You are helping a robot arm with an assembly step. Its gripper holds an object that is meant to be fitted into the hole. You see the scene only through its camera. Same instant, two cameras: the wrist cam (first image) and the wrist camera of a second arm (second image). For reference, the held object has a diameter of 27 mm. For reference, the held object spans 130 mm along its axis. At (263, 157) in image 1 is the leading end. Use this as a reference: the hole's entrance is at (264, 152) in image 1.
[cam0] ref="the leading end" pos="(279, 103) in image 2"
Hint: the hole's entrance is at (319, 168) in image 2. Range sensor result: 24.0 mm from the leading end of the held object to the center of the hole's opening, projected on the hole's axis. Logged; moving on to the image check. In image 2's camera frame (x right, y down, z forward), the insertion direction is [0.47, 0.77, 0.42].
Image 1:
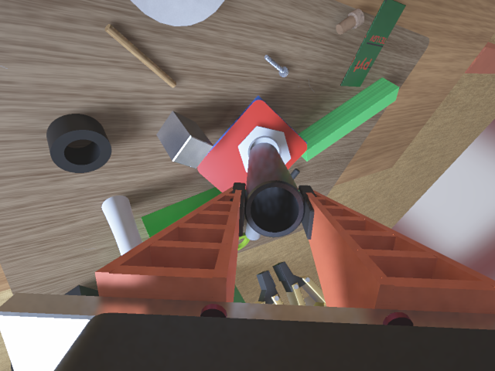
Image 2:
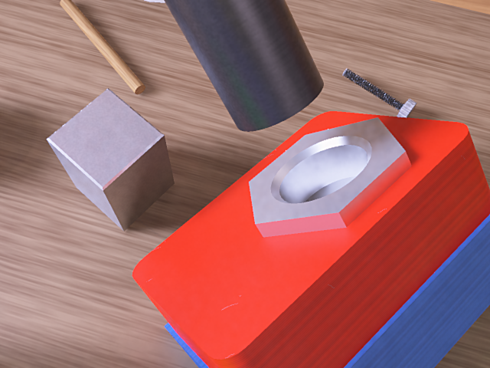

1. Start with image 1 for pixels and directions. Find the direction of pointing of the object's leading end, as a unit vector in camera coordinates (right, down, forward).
[0.02, -0.28, 0.96]

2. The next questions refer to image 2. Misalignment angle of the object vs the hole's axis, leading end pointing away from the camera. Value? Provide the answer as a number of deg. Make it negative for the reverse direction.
0

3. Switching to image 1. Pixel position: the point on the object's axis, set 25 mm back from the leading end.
(265, 163)

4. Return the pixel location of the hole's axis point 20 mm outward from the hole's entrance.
(265, 156)

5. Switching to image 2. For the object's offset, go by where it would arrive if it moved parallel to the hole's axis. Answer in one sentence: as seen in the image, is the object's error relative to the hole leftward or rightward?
Its error is leftward.

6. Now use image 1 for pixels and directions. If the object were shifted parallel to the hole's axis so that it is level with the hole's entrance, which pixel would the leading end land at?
(262, 153)

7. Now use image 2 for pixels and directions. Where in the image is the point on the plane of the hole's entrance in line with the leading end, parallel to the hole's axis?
(314, 170)

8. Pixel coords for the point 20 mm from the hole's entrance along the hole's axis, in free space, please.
(290, 112)

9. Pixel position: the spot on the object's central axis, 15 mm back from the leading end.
(254, 56)

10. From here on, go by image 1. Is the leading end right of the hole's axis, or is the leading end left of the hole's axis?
left

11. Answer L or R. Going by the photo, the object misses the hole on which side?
L
